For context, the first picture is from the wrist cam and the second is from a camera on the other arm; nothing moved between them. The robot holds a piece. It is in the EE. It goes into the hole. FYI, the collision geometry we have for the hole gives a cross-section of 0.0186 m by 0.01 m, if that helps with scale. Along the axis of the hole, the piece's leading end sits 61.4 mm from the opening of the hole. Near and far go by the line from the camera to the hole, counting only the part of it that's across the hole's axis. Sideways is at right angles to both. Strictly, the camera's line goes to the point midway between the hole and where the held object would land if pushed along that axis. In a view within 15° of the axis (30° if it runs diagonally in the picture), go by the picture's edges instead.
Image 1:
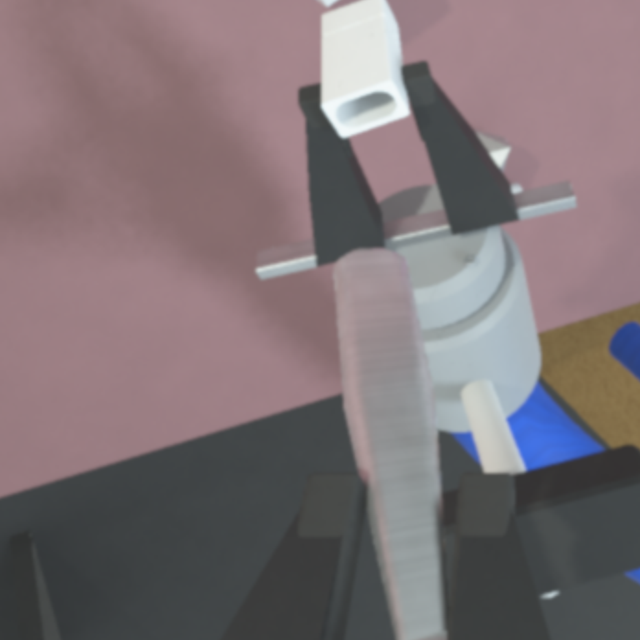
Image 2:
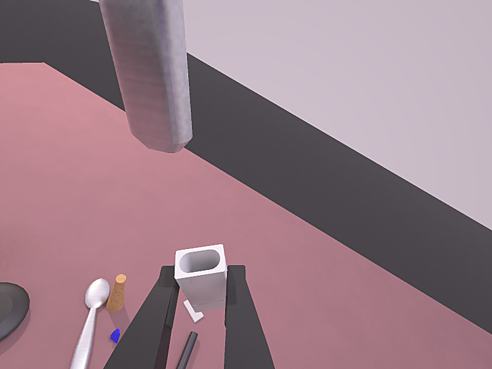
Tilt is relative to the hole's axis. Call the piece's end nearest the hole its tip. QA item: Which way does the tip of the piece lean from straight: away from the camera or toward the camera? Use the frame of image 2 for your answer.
The tip leans 6° toward the camera.
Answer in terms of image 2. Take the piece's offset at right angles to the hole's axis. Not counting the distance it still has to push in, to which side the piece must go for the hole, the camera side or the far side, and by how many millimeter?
To the camera side, 3 mm.
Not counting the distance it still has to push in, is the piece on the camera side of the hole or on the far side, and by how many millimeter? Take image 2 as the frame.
On the far side, 3 mm.
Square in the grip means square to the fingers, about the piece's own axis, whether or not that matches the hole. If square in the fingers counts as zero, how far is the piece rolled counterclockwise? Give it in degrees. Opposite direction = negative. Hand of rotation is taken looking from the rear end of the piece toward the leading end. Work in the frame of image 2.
-8
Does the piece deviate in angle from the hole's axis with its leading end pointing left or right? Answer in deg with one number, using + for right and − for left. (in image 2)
-8
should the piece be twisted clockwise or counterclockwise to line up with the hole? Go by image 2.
counterclockwise
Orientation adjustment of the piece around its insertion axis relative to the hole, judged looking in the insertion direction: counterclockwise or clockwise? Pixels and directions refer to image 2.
counterclockwise
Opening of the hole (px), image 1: (366, 109)
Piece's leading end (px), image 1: (369, 257)
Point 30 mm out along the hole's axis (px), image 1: (370, 177)
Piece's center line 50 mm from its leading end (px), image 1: (394, 426)
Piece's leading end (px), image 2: (163, 146)
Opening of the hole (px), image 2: (199, 260)
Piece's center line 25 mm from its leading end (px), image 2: (147, 40)
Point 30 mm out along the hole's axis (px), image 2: (186, 222)
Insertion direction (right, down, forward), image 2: [0.02, 0.69, 0.72]
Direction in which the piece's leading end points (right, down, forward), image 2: [-0.07, 0.79, 0.61]
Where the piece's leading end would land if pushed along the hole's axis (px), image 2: (199, 253)
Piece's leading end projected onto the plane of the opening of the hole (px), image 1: (360, 100)
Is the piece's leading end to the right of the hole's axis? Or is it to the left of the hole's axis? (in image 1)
Left
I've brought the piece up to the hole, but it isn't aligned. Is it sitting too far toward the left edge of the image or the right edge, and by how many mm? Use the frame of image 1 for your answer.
The left edge, 1 mm
